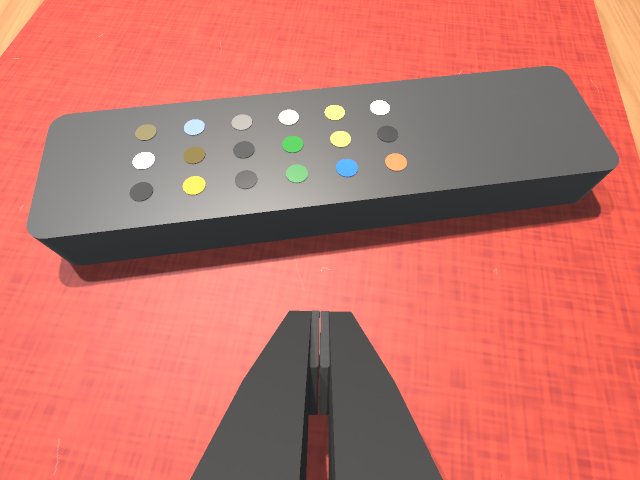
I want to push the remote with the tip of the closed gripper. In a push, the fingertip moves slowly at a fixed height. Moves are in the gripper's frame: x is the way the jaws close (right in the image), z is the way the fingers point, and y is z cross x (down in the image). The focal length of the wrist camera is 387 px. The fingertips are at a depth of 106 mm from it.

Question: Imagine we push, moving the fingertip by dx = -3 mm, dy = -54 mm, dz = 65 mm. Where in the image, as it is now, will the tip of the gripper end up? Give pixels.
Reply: (316, 107)

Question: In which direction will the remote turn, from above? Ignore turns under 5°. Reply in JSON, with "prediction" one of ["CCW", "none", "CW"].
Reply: {"prediction": "CW"}
